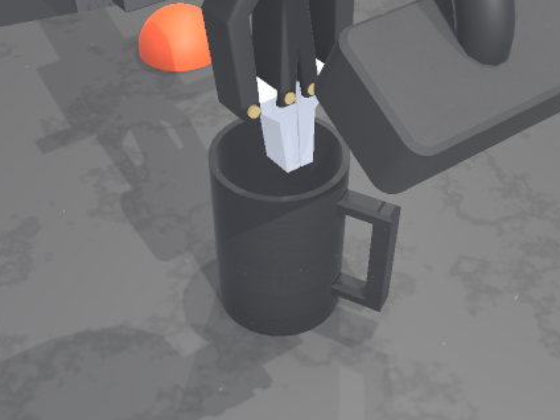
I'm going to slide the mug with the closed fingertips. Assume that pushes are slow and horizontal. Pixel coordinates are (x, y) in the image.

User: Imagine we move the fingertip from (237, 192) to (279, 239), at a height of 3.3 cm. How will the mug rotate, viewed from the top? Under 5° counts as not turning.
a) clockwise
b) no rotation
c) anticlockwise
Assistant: b
